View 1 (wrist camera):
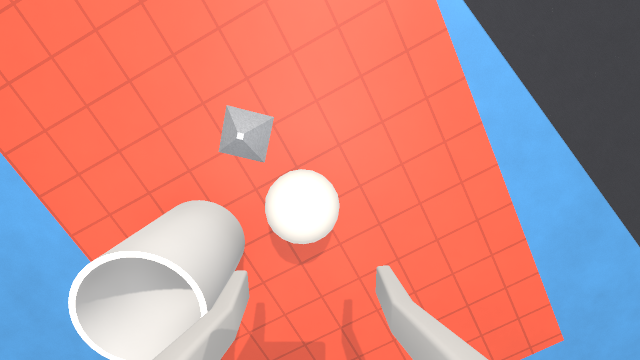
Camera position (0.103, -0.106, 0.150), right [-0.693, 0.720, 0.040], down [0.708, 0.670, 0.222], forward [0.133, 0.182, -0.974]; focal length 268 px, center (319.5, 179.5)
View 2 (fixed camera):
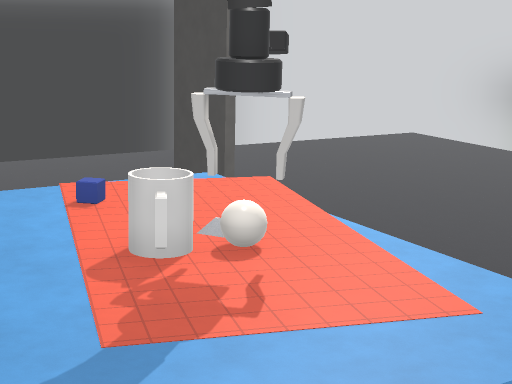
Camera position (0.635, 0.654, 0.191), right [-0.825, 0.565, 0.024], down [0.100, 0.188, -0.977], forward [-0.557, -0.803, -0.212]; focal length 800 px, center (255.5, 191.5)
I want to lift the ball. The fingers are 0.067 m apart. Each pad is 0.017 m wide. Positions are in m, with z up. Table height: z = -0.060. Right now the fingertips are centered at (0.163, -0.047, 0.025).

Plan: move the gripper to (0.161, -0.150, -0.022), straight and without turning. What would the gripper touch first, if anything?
Nothing

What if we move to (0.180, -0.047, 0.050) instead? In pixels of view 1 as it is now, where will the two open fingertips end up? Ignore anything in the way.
(209, 346) and (361, 339)

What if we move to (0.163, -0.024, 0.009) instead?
(284, 293) and (396, 288)

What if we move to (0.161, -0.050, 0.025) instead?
(247, 280) and (375, 275)

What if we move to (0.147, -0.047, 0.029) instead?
(267, 268) and (400, 264)

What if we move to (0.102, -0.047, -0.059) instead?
(322, 171) and (405, 169)

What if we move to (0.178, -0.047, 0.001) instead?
(240, 278) and (348, 274)

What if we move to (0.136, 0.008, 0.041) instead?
(364, 338) and (498, 332)

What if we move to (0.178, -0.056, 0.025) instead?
(216, 294) and (344, 289)
